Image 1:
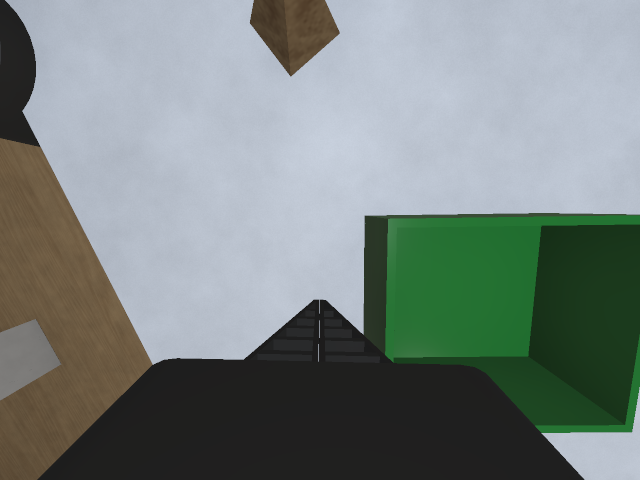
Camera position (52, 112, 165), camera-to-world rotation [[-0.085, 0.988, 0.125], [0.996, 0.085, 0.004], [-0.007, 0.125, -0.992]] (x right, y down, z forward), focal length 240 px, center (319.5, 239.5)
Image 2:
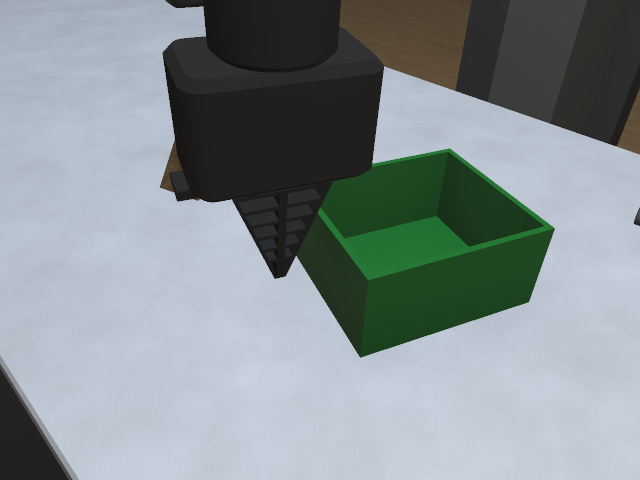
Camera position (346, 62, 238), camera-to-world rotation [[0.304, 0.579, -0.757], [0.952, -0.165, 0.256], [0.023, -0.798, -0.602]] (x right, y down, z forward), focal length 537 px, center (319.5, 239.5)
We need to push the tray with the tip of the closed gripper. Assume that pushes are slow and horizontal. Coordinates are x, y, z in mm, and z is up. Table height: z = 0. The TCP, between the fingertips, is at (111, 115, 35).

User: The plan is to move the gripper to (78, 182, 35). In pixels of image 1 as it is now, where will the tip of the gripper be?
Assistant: (445, 267)

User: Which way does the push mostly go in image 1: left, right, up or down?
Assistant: right

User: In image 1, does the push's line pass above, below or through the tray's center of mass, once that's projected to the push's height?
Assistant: Above it

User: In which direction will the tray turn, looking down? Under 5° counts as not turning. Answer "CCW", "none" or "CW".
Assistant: CW
